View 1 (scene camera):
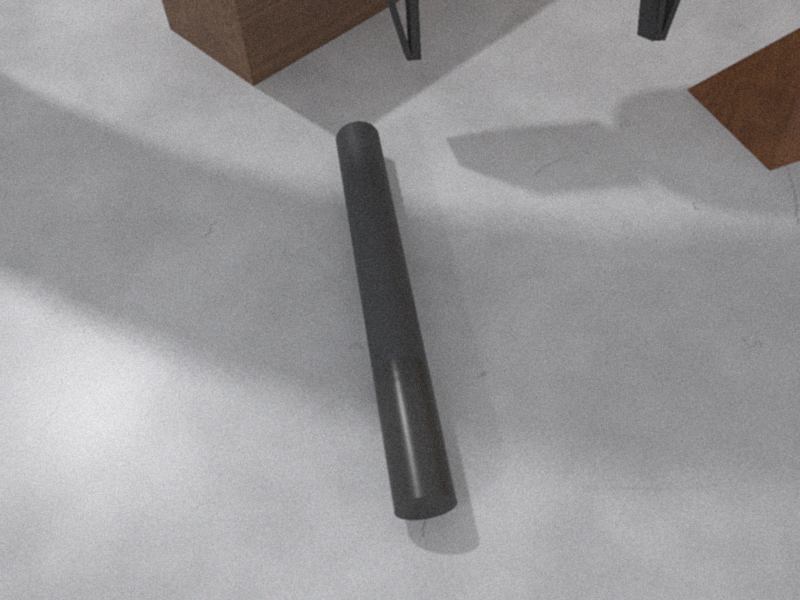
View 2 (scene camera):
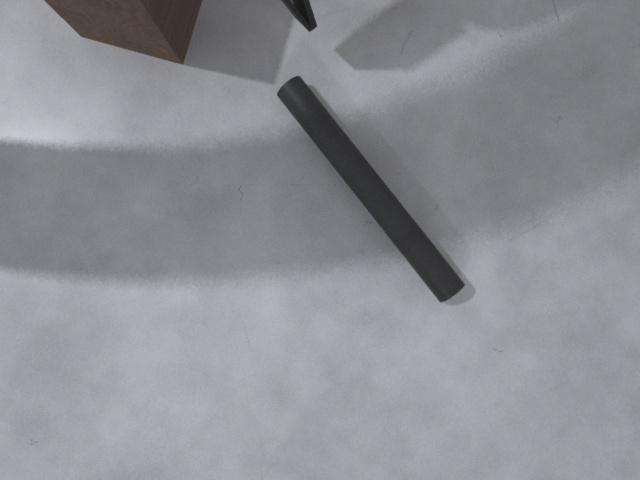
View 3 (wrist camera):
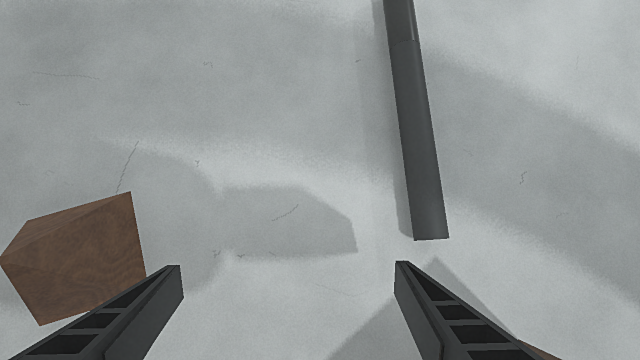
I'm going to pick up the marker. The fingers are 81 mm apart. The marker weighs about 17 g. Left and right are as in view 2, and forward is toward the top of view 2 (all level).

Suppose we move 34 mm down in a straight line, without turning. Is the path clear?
No
